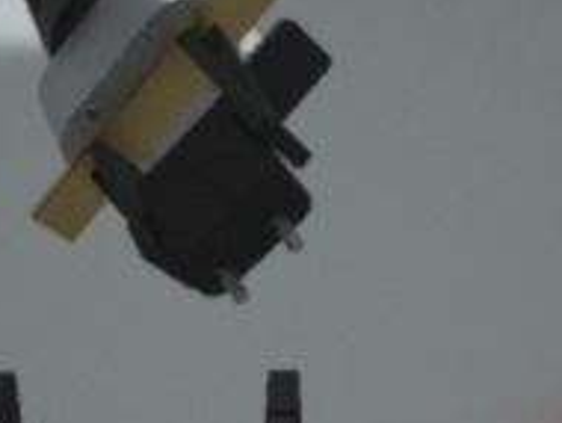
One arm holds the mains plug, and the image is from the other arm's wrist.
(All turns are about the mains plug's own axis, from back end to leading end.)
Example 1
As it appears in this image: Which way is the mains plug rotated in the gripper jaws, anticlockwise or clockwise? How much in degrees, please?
Clockwise, 4°
